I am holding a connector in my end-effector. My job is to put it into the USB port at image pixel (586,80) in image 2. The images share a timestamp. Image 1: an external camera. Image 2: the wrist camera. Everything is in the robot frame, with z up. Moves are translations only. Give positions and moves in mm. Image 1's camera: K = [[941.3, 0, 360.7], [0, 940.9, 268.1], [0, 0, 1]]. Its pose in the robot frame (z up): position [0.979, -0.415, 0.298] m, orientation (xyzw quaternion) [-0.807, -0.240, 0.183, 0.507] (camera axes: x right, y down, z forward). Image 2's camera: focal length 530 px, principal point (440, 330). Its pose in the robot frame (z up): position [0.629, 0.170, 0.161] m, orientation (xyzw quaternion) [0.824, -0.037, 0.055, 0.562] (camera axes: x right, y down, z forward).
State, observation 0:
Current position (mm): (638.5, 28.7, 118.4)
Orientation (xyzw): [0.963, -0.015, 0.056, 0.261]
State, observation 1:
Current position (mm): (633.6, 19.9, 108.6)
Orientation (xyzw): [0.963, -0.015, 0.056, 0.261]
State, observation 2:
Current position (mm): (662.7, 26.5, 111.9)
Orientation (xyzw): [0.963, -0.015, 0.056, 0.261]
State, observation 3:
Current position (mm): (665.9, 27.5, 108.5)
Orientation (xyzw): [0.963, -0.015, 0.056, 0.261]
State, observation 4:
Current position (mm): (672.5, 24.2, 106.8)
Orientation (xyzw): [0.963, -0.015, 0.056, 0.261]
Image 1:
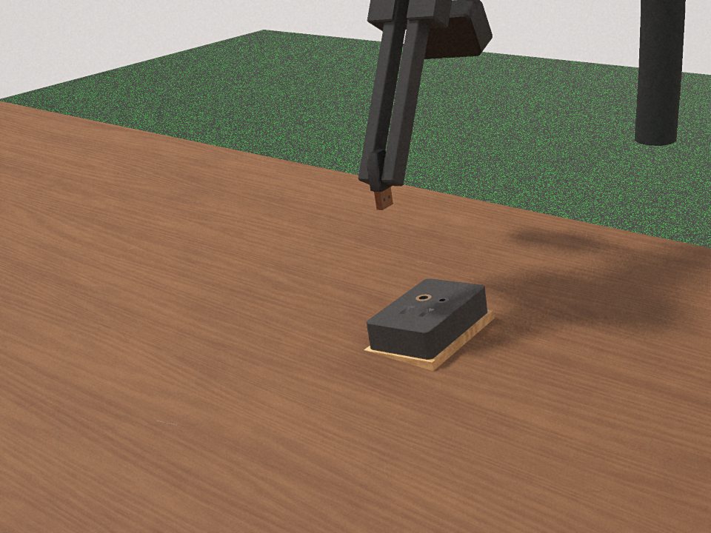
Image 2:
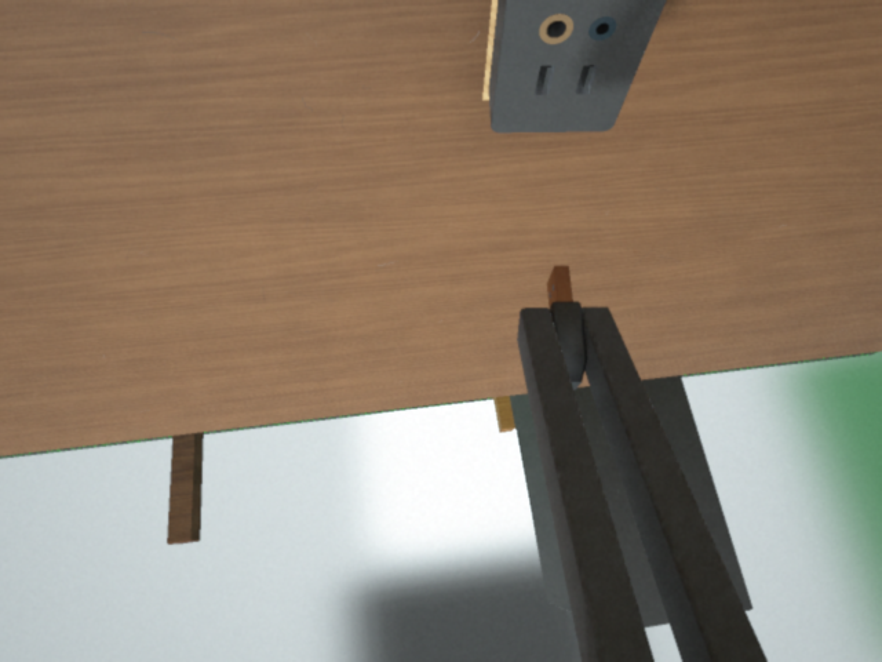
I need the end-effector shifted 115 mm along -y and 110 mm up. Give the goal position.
(672.5, -90.8, 216.8)
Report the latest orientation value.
[0.963, -0.015, 0.056, 0.261]
